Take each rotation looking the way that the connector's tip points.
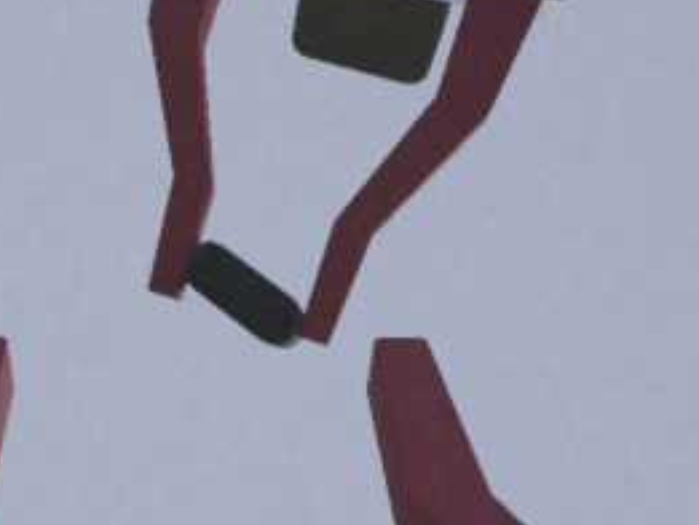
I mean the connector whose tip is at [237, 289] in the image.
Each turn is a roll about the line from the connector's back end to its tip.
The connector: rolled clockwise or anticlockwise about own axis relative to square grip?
anticlockwise
